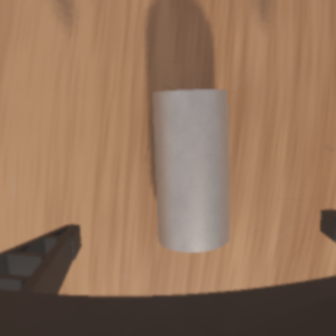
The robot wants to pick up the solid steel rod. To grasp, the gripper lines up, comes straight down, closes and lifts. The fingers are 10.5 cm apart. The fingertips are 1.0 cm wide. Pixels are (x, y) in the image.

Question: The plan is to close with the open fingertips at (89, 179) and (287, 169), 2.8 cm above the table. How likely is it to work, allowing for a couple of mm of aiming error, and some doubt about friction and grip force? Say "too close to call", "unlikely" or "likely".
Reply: too close to call
